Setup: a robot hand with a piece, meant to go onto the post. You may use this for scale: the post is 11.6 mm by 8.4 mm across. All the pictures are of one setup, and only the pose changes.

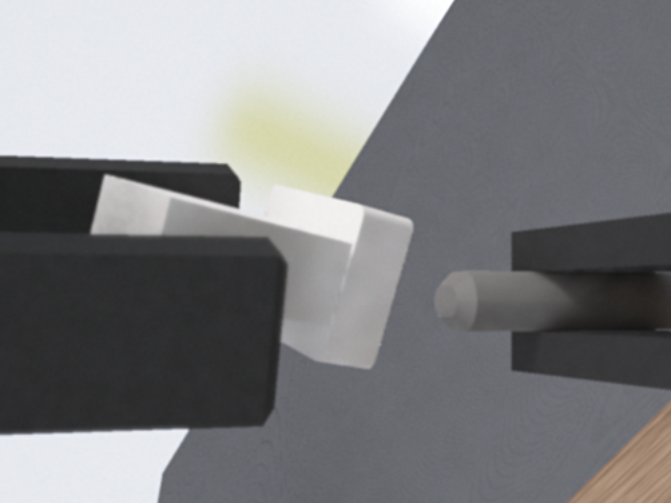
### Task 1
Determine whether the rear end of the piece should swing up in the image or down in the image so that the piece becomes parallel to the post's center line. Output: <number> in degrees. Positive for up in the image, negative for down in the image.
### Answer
-10
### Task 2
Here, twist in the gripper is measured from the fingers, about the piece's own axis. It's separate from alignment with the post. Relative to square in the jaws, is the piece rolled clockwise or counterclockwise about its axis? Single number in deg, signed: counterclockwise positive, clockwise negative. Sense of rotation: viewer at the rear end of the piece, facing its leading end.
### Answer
14
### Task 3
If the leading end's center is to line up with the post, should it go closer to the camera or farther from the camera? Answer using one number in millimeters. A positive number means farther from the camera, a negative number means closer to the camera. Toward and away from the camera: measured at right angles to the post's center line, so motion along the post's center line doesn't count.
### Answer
-0.3
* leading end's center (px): [344, 278]

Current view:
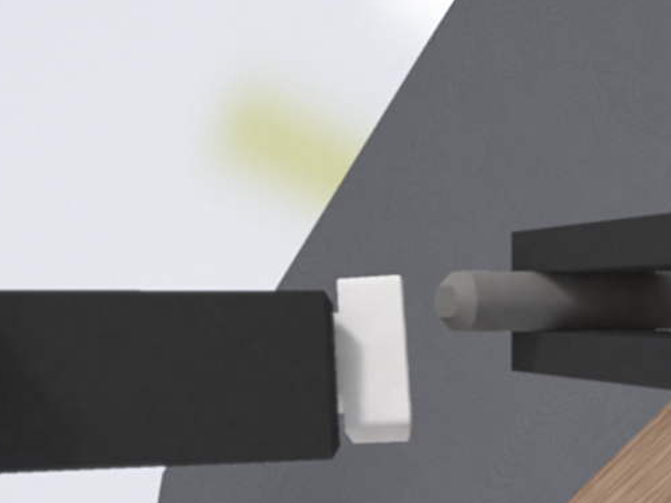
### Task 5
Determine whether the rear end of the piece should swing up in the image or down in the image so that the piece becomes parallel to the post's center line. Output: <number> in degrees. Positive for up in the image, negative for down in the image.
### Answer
3
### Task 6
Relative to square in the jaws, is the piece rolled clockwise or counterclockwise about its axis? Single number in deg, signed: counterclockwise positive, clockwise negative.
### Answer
4
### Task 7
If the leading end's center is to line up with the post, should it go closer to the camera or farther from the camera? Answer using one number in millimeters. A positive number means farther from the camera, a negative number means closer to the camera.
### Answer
0.5
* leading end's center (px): [406, 363]

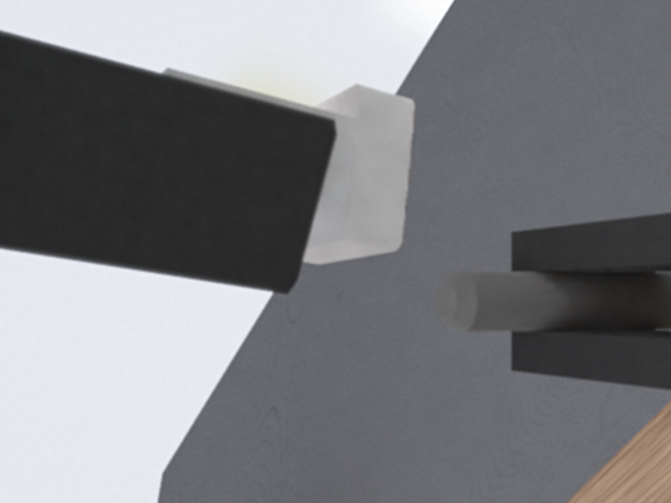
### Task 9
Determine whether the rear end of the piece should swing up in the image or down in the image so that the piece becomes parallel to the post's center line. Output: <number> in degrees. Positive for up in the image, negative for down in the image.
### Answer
-9
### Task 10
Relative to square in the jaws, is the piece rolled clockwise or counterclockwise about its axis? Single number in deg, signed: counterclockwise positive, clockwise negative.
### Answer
21
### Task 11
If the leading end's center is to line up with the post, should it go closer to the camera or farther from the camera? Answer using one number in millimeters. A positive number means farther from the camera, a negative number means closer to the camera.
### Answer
-1.5
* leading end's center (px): [362, 188]

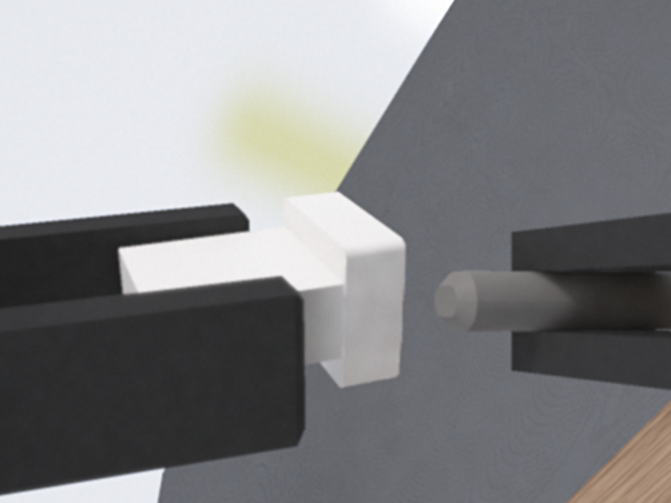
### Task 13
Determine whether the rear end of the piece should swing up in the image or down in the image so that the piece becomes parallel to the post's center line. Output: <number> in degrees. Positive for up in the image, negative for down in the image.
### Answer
8
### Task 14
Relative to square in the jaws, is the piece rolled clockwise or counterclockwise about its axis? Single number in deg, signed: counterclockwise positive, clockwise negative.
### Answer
0
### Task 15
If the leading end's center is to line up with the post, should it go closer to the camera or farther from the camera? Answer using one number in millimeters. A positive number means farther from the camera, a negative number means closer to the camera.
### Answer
-1.8
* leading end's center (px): [366, 280]

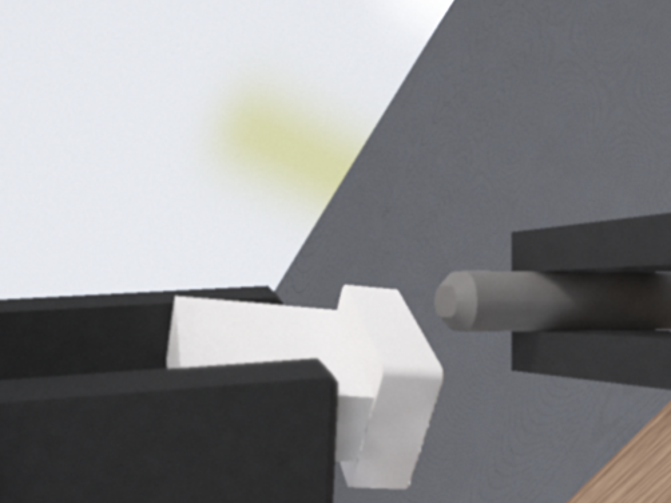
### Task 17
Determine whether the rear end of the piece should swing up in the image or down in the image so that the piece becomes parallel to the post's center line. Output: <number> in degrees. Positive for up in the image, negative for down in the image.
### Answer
-5
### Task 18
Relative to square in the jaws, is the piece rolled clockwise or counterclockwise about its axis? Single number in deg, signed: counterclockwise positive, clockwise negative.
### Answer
-11
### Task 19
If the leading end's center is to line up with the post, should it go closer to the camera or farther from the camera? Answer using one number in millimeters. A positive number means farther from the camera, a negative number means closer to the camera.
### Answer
-3.0
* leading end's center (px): [402, 385]

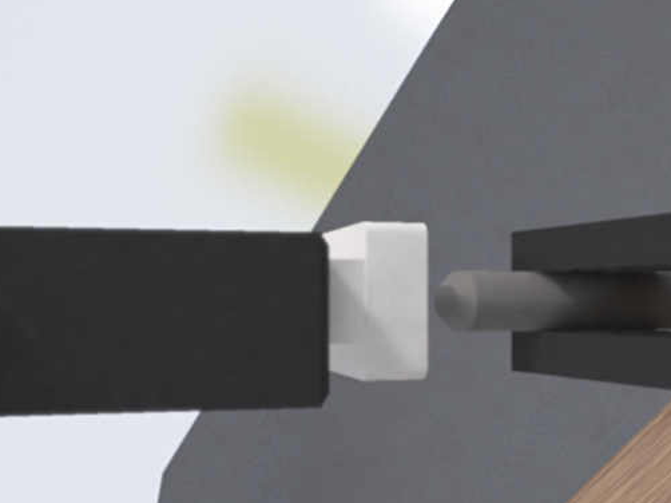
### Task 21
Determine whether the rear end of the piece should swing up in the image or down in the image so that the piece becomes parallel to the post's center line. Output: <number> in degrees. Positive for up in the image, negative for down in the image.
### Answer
0
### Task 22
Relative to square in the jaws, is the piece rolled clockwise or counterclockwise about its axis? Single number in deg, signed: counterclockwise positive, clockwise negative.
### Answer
0
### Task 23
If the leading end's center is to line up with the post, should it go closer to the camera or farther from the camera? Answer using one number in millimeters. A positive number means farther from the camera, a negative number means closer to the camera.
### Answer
0.0
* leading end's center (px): [396, 301]

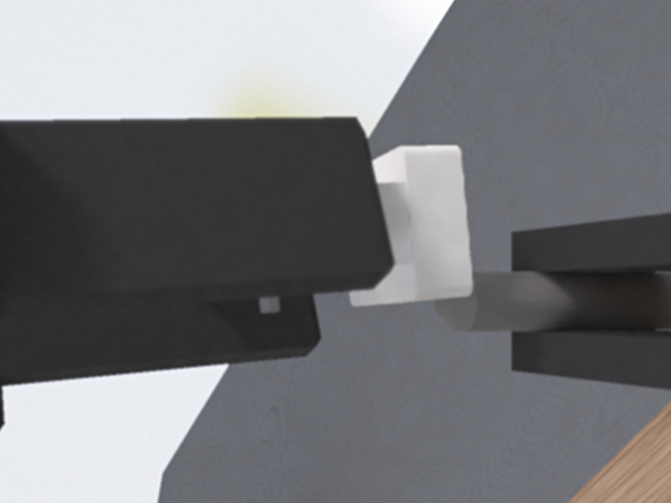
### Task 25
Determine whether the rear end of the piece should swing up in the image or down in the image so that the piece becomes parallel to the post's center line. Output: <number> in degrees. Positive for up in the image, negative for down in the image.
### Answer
4
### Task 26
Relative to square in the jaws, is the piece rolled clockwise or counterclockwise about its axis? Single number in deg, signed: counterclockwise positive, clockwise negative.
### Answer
-17
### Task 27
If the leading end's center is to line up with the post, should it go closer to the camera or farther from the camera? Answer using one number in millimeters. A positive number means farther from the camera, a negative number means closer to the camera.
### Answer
-2.3
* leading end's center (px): [428, 230]

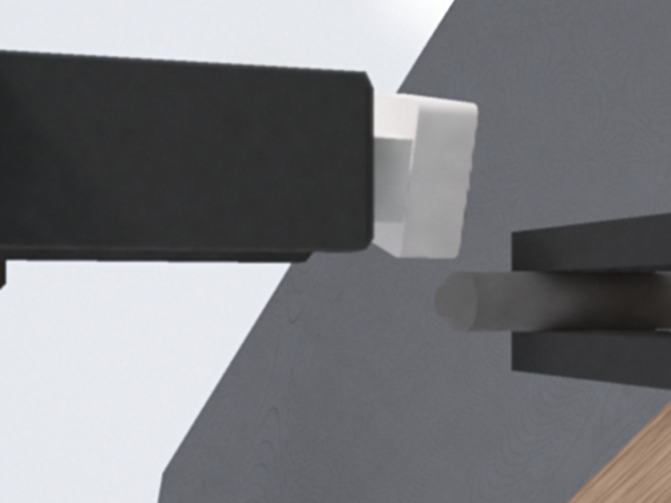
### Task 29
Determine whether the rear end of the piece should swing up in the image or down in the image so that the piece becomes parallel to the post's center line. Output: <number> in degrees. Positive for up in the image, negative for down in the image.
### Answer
0
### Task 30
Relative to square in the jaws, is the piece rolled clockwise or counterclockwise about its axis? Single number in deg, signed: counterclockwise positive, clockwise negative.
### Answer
-17
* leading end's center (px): [431, 171]
